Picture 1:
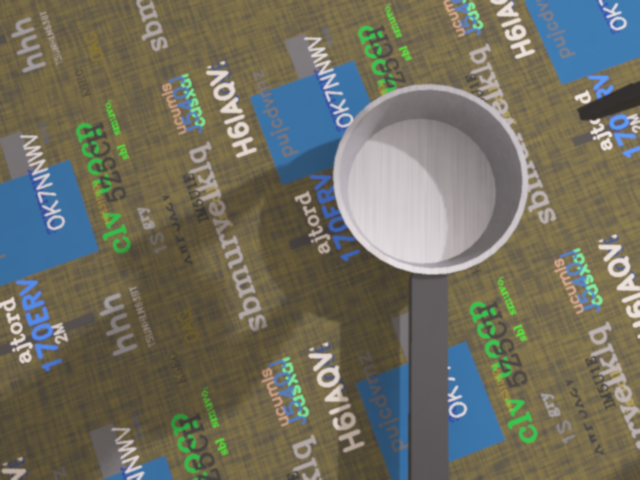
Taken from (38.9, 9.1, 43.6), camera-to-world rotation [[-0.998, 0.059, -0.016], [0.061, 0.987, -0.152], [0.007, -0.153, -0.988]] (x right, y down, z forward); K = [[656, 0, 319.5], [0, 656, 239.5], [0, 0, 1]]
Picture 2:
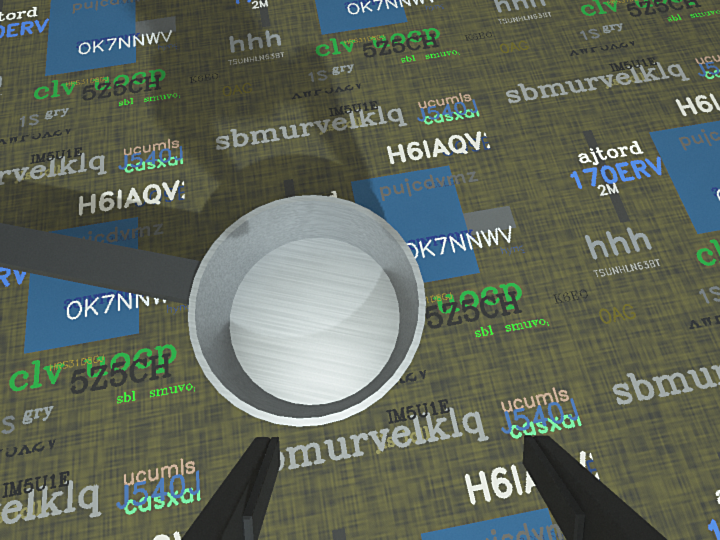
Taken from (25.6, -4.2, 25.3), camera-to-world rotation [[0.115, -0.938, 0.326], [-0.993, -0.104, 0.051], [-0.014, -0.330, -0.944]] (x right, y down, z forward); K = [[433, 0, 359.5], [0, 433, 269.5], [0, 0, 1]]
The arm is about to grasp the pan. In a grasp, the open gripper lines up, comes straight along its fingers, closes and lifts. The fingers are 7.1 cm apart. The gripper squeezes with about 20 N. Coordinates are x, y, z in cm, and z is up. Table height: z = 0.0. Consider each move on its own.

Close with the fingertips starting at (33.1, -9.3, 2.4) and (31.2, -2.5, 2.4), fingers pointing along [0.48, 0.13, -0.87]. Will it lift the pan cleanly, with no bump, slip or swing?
No

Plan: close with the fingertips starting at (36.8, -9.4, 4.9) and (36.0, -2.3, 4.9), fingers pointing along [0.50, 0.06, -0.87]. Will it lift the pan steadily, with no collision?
No
